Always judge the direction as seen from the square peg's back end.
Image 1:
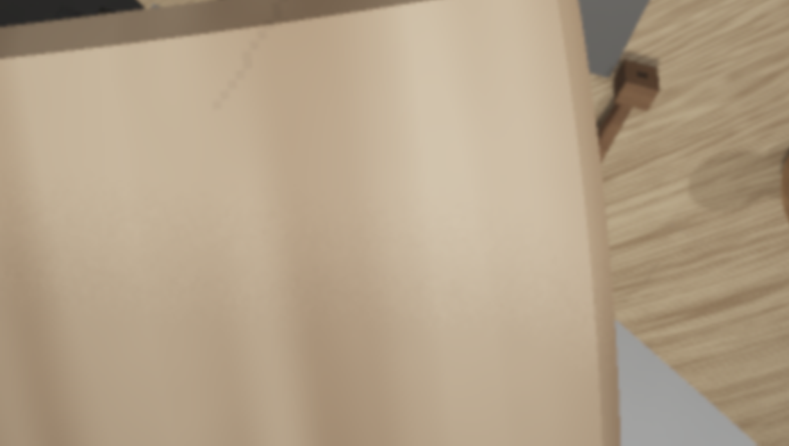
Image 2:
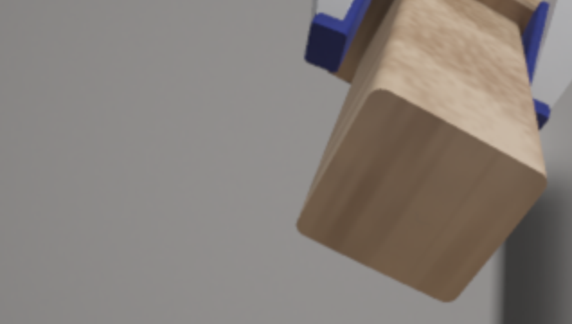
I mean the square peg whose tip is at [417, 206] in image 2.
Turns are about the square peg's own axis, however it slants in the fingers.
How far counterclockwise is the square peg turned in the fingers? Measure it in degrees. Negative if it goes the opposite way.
8
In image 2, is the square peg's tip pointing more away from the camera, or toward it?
toward
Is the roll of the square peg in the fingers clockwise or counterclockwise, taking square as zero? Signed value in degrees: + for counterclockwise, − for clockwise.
8
